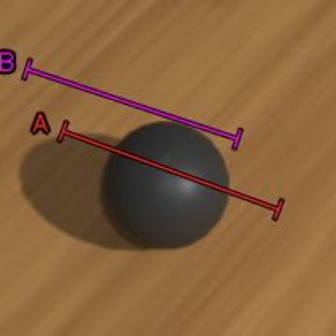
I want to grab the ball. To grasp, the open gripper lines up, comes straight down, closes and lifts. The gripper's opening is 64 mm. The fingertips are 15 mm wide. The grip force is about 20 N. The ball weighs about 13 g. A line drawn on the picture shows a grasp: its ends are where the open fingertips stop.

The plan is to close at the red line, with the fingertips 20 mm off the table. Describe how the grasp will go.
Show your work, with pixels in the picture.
Open fingertips: (63, 131) and (278, 209)
Way in: clear.
The fingers overlap it by 14 mm from their tips.
Width at the pads: 32 mm
Once gripped, the pads press on it about 10° from head-on.
Weight: about 13 g
Center of mass: (166, 186), 3 mm horizontally from the middle of where it's gripped
The pads can hold that.
Answer: It's held firmly, and lifts cleanly.
